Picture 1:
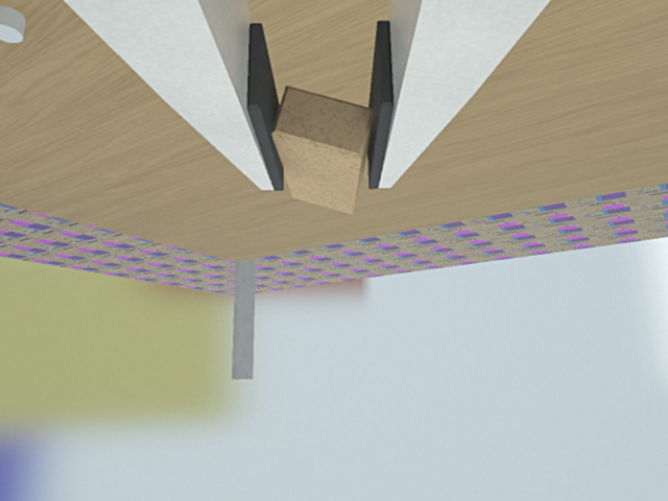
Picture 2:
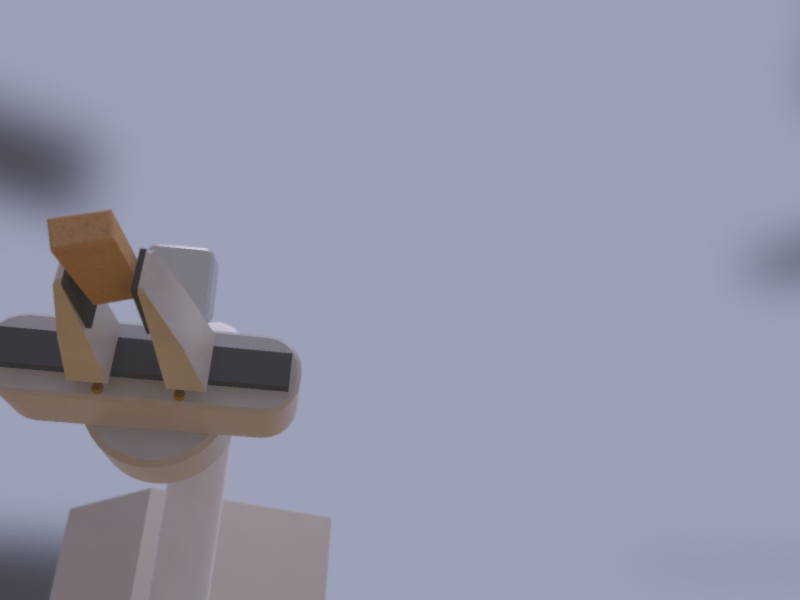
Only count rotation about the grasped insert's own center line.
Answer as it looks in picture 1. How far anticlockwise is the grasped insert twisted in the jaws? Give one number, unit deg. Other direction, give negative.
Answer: -17
